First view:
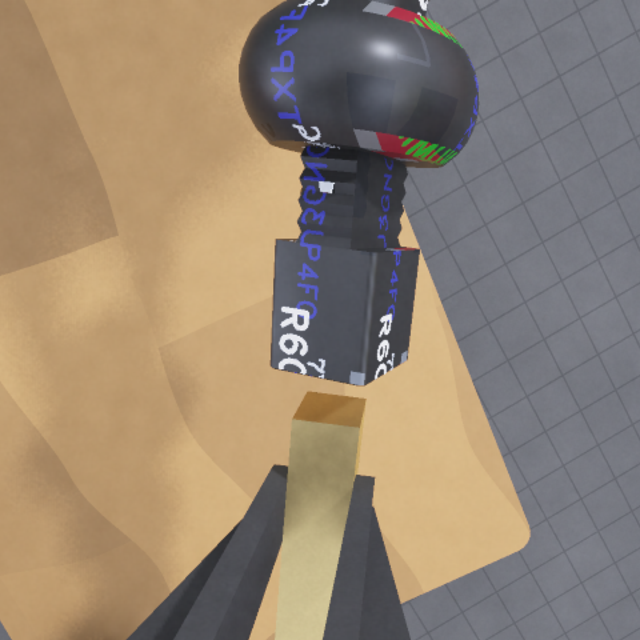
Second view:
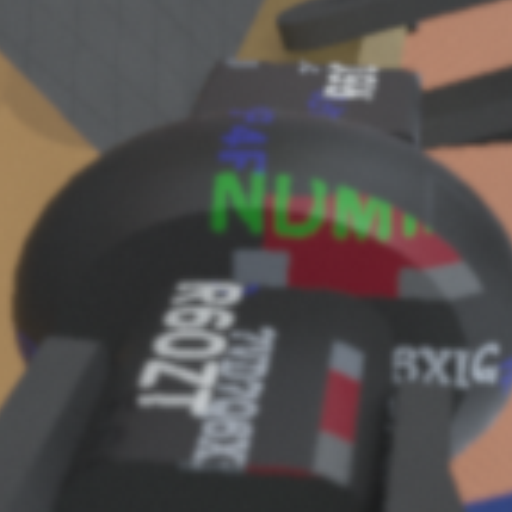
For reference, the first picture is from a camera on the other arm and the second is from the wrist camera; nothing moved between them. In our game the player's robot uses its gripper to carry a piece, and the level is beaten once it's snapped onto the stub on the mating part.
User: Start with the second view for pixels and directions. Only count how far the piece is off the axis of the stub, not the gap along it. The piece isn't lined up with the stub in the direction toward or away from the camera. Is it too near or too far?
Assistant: Too near
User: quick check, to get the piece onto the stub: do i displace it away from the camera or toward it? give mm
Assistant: away from the camera, 3.5 mm
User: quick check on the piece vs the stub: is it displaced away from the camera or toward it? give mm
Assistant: toward the camera, 3.5 mm
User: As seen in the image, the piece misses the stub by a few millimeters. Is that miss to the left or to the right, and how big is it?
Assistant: To the right, 2.2 mm
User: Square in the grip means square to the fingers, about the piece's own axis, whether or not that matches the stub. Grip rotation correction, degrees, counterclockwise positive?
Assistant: -4°
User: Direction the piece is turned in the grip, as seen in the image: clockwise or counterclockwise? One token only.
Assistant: counterclockwise
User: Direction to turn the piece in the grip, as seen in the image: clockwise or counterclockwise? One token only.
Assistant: clockwise
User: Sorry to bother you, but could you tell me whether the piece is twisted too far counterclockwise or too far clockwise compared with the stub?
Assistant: Clockwise
